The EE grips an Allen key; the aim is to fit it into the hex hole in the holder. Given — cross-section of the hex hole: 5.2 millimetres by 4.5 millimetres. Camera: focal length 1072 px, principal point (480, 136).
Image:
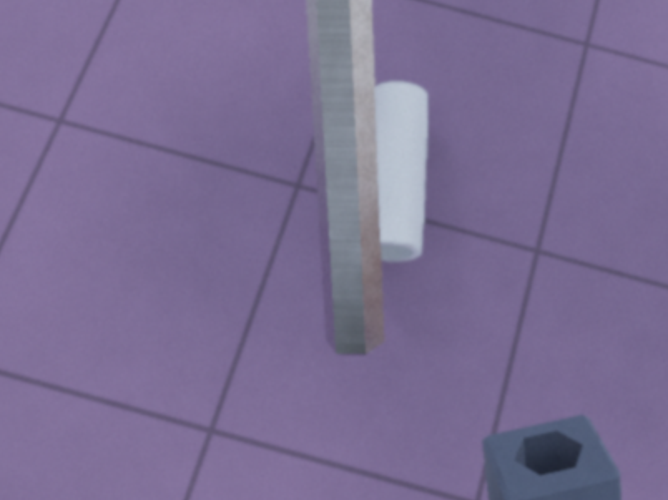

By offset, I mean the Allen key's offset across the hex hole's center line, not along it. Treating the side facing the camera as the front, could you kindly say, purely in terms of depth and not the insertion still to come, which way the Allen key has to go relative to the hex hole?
Toward the front

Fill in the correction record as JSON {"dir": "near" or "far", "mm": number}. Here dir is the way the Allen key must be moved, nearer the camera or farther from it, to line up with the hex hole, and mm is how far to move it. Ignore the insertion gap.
{"dir": "near", "mm": 5.2}

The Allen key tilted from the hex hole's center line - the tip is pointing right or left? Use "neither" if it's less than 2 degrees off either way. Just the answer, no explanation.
left

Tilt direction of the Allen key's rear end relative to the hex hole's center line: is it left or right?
right

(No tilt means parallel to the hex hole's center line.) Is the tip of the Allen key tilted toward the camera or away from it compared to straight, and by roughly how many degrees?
Toward the camera, 2°

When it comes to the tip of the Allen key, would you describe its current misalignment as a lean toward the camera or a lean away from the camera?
Toward

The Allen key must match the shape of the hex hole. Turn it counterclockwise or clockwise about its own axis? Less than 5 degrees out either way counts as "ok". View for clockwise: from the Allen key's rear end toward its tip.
counterclockwise

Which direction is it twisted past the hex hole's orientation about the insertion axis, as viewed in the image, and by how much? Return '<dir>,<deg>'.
clockwise,16
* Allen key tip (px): (355, 344)
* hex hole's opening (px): (548, 452)
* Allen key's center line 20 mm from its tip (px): (342, 82)
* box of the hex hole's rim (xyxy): [515, 431, 582, 474]
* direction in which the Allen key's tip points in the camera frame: [0.01, 0.95, 0.31]
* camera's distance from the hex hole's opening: 8.1 cm
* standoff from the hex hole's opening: 7.8 mm
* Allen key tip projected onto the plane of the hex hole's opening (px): (368, 432)
